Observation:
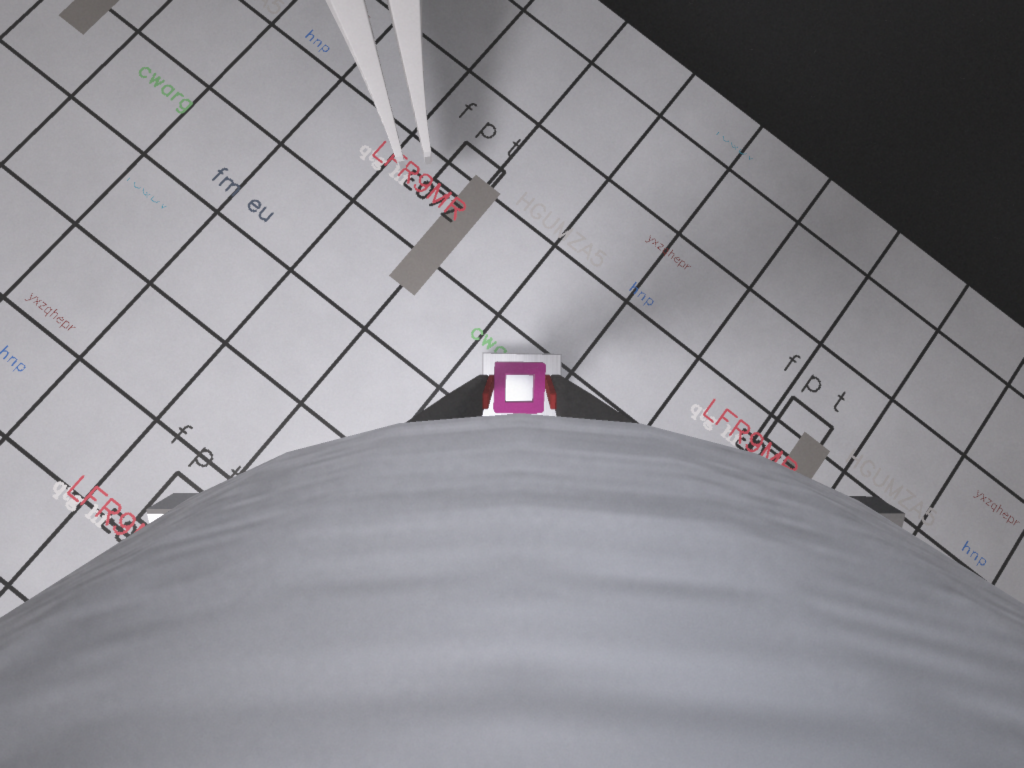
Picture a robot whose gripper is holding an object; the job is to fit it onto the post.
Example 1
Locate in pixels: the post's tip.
[519, 388]
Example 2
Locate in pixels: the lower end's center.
[518, 386]
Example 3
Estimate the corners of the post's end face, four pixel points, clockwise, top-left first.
[506, 374], [533, 375], [532, 402], [505, 401]
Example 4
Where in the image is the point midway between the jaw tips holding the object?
[519, 380]
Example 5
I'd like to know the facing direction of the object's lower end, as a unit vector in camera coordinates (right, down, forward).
[-0.12, -0.19, 0.97]
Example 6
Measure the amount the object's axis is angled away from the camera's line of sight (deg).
14
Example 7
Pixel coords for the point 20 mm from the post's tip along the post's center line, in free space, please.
[522, 384]
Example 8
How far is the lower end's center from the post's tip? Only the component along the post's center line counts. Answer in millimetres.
Can't tell exactly when looking along the axis: roughly 2 to 22 mm. A look from the side would settle it.
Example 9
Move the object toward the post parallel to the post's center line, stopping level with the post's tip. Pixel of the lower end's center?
[517, 387]
